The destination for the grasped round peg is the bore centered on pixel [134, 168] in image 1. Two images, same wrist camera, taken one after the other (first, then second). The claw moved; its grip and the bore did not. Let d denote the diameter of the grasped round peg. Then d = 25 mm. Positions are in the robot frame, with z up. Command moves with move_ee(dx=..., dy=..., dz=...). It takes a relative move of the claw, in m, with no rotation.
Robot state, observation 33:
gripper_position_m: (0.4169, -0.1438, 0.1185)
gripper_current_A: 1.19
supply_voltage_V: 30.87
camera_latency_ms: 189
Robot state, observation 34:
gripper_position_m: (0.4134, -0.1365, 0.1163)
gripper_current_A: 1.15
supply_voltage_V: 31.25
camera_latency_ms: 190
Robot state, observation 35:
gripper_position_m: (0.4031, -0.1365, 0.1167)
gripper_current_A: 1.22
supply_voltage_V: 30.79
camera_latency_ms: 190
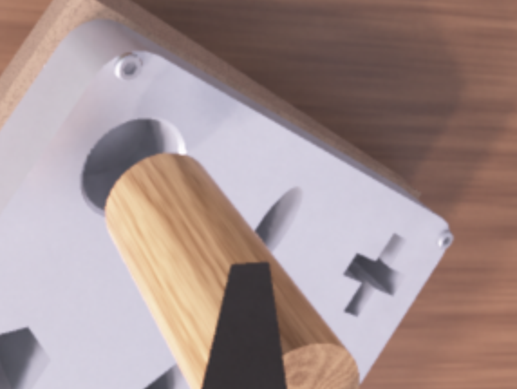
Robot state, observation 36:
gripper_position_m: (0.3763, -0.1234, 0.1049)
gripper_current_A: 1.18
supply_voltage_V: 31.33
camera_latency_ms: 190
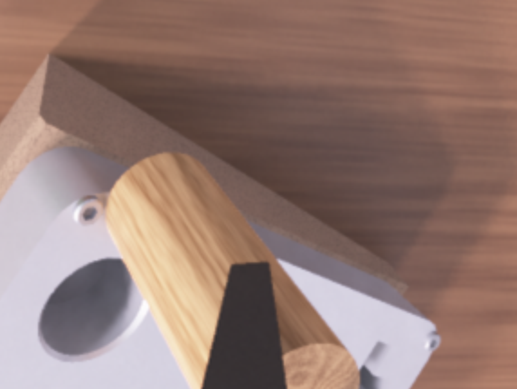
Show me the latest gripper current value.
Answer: 1.18 A
